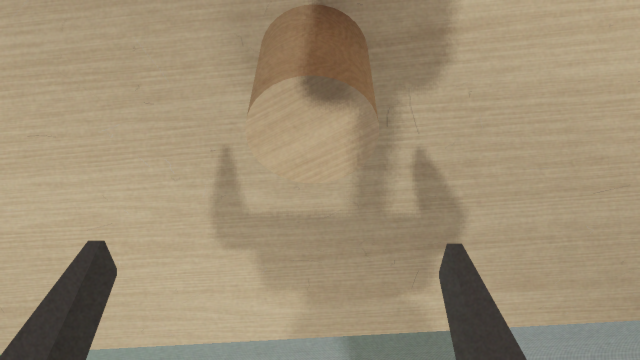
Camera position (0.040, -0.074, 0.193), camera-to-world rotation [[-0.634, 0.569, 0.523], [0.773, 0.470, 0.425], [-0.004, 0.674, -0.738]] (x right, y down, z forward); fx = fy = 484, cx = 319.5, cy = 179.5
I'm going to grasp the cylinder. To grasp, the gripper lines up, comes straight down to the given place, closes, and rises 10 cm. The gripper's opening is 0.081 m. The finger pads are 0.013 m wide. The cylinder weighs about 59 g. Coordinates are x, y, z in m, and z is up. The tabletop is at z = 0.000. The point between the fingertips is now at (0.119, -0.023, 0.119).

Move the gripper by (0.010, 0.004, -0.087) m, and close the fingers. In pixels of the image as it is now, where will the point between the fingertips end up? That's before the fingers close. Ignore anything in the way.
(285, 96)

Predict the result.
It's held firmly, and lifts cleanly.
